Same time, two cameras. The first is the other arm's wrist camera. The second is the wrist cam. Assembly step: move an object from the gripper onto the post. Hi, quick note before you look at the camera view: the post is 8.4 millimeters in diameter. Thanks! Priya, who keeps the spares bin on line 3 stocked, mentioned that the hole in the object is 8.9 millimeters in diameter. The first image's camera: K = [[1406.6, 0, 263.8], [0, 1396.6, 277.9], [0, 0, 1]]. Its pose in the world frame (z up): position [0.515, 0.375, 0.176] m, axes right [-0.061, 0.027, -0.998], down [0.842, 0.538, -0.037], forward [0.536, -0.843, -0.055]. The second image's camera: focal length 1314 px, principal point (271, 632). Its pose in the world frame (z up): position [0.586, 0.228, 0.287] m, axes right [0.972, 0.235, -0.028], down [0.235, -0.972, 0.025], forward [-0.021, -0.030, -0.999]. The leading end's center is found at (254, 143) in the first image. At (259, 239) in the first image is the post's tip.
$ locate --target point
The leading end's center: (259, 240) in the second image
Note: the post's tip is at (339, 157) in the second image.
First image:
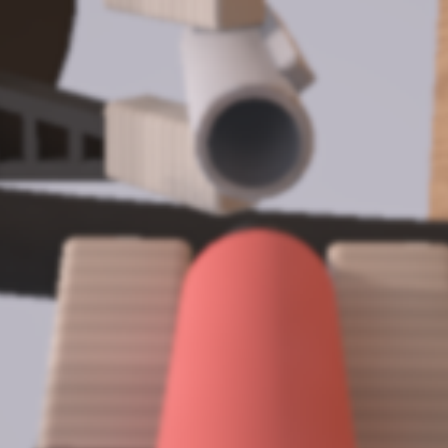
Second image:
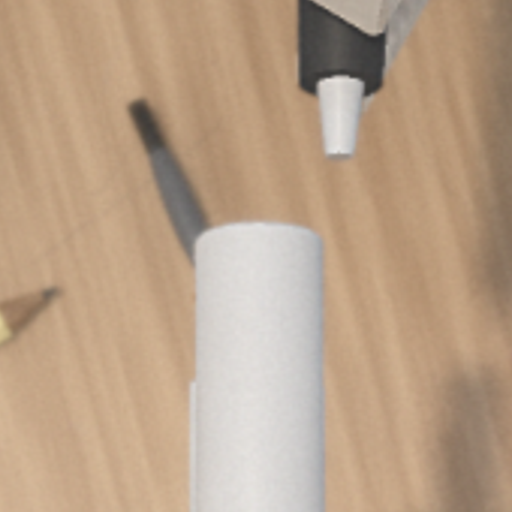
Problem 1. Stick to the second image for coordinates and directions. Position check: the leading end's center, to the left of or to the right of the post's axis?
Left
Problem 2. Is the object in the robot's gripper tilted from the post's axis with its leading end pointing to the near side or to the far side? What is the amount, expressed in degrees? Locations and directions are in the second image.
4° to the far side
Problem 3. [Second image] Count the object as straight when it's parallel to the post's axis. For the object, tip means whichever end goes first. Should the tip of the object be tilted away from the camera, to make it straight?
No
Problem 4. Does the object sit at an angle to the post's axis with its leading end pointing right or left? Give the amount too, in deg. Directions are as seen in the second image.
1° left
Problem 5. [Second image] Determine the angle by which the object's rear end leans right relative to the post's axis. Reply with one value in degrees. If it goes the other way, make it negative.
1
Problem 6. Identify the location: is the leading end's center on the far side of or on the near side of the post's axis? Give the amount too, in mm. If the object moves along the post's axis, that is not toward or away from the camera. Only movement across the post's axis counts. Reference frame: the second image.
0.8 mm to the near side
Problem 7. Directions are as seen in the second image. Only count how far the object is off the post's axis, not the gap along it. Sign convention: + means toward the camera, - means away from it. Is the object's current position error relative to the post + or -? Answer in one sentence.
The error is +.
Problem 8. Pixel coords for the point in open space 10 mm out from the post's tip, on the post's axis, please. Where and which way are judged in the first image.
(260, 207)
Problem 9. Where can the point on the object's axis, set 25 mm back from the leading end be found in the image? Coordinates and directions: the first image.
(238, 91)
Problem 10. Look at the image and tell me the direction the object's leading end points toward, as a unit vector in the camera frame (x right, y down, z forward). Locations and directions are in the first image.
[0.08, 0.32, -0.94]
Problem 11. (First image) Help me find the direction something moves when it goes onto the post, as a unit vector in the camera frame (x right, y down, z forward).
[0.00, 0.34, -0.94]
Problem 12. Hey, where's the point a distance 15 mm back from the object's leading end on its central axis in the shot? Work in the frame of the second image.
(260, 410)
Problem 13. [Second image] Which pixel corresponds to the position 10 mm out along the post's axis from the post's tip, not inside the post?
(337, 271)
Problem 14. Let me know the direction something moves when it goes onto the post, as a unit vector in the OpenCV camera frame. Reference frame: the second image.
[0.02, -1.00, -0.07]
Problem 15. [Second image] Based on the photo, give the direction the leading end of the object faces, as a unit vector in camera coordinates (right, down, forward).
[0.00, -1.00, 0.01]
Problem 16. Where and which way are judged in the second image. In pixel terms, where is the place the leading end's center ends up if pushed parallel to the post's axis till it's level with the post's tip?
(260, 153)
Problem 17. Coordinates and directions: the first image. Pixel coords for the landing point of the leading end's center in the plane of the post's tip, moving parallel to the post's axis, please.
(253, 164)
